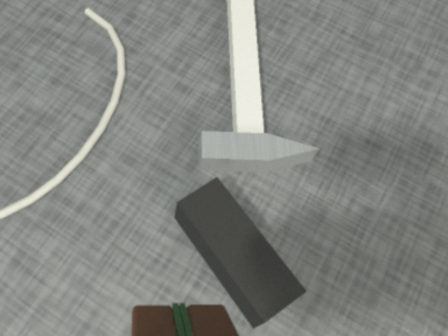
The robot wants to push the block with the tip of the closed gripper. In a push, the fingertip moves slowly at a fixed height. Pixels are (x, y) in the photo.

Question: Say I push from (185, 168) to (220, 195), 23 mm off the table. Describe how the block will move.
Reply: It slides, and turns clockwise by about 15° (seen from above).
